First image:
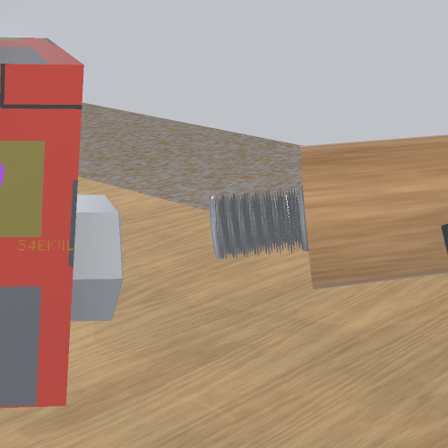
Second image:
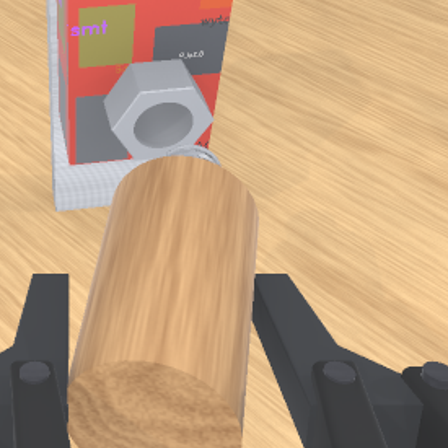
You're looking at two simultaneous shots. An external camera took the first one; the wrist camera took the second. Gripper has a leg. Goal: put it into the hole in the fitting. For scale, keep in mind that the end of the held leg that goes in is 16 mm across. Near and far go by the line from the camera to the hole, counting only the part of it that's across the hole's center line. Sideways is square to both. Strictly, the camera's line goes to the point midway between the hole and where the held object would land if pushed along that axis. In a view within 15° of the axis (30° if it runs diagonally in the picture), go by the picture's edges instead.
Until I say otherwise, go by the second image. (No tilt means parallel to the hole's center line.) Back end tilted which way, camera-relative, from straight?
Toward the camera.
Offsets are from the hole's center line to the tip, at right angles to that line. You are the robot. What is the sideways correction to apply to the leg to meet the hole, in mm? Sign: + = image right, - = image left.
-2.7 mm
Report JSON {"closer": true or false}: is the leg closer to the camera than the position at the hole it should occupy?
{"closer": true}
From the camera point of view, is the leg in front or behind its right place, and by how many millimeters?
In front, 6.4 mm
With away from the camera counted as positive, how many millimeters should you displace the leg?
6.4 mm
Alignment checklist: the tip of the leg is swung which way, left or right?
right
